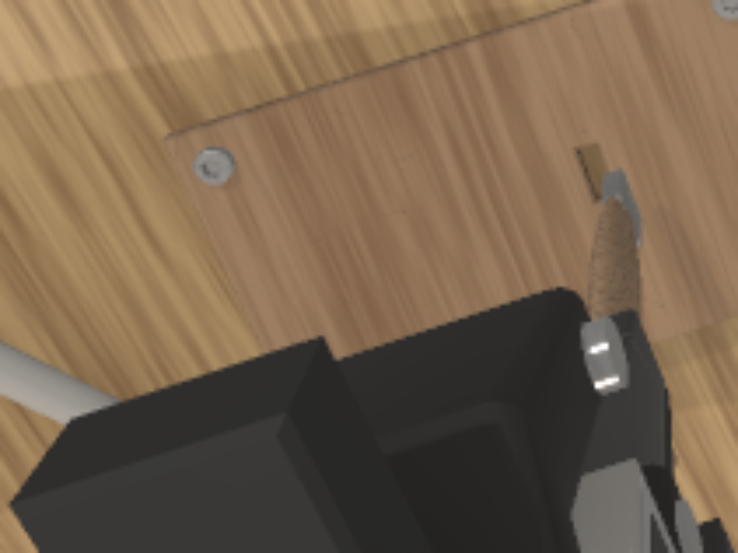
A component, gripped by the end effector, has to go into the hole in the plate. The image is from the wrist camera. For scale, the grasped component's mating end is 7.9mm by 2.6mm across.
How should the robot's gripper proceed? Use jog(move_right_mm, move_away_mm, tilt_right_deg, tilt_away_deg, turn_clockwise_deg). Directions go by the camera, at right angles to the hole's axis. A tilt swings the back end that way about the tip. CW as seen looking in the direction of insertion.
jog(-4.0, 2.0, -1, -3, 1)
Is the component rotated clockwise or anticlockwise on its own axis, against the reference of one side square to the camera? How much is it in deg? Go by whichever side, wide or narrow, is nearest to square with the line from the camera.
Anticlockwise, 23°
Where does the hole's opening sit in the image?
(596,173)
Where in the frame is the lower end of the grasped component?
(623,187)
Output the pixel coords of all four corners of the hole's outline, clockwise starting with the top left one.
(575,150), (596,143), (616,196), (595,203)
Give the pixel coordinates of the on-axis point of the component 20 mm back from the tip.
(618,263)
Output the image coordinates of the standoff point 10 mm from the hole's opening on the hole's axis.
(591,203)
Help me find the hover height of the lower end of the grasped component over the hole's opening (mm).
8 mm
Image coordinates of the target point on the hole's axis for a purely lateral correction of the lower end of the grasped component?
(592,197)
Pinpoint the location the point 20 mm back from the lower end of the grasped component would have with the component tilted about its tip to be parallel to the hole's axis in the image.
(615,255)
